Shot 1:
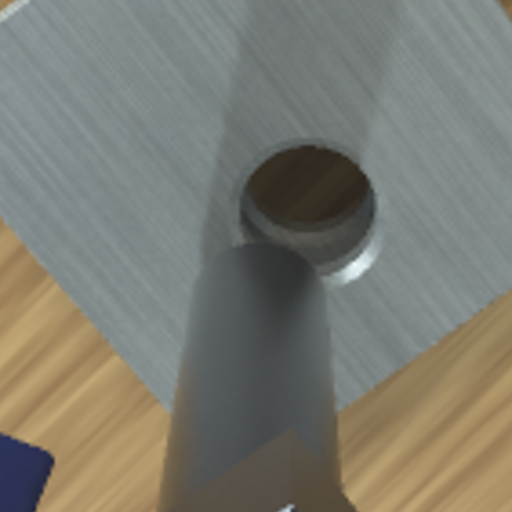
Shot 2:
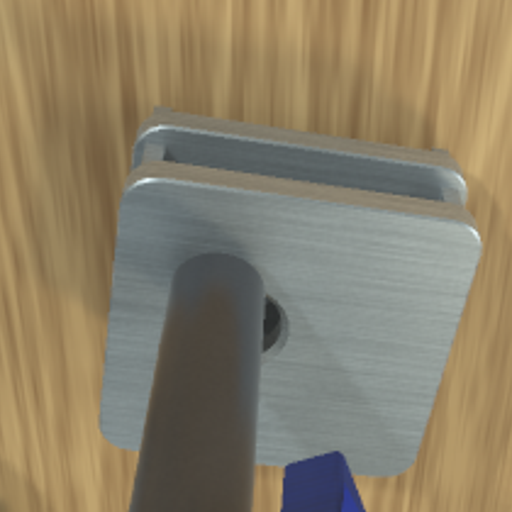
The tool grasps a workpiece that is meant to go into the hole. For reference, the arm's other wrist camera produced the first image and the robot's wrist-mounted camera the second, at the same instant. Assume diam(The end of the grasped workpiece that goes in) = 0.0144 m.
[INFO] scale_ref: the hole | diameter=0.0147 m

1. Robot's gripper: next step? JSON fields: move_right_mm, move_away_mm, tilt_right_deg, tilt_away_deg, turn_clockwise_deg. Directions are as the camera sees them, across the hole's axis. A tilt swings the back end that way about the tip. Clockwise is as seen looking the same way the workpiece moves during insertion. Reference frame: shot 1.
{"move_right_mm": 4.9, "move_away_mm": -9.1, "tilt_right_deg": -1, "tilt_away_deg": -1, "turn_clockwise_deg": 0}
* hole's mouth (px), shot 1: (308, 215)
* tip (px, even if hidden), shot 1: (258, 302)
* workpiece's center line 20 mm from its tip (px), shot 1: (255, 377)
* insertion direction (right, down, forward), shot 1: [-0.10, -0.24, 0.97]
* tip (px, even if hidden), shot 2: (218, 285)
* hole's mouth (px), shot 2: (235, 328)
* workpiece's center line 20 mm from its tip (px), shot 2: (208, 370)
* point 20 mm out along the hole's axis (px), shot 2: (230, 414)
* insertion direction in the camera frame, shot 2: [-0.04, -0.55, 0.83]
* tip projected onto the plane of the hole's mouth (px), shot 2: (219, 277)
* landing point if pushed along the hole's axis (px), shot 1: (259, 295)

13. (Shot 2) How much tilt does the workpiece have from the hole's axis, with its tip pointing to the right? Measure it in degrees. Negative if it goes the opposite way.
+1.0

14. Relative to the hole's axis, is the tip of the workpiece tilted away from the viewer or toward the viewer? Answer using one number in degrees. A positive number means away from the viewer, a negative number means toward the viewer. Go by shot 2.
-0.3

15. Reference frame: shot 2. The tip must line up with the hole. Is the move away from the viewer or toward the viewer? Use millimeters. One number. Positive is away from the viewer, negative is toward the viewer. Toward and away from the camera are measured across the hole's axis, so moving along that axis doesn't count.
+10

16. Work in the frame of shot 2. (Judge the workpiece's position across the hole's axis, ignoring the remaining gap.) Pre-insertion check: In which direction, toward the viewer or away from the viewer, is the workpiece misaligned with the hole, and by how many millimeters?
Toward the viewer, 10 mm
